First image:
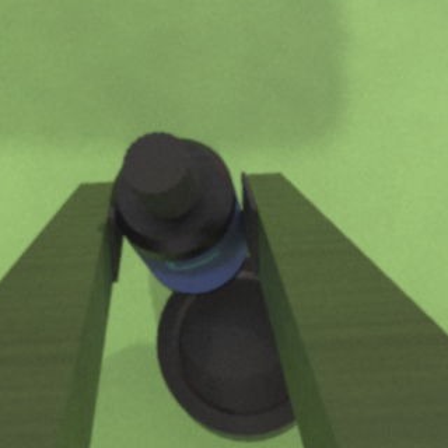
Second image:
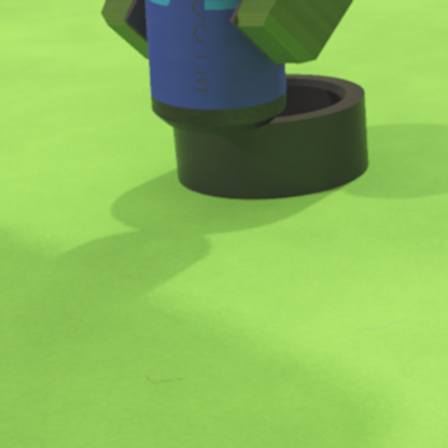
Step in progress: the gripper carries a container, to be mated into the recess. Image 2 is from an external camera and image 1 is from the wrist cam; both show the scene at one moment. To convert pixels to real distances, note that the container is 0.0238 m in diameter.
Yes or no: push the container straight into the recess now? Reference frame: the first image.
No. Swing the container's back end 4.0 deg right, pivoting on its leading end. Move the container 4.7 mm right and 21.7 mm closer to the camera. Then slide it straight in.
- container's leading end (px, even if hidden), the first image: (197, 246)
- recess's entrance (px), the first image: (242, 340)
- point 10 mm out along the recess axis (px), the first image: (240, 329)
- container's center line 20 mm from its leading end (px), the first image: (181, 215)
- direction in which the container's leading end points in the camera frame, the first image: [0.20, 0.49, 0.85]
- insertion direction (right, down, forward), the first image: [0.13, 0.50, 0.86]
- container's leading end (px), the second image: (219, 116)
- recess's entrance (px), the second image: (268, 97)
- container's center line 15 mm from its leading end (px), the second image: (216, 33)
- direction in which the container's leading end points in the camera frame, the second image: [-0.01, 0.92, 0.39]
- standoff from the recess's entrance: 2.4 mm
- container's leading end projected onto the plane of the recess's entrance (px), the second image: (220, 129)
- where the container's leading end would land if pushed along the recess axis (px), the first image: (198, 250)
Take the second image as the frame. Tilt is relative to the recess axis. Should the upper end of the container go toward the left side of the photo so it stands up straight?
Yes
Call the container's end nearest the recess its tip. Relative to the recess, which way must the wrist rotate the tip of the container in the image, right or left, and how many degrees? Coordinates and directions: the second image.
Right, 3.0 degrees
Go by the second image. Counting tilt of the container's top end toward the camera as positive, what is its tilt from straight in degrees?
2.7°
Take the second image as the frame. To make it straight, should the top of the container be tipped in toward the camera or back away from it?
It should be tipped 2.7 degrees back away from the camera.
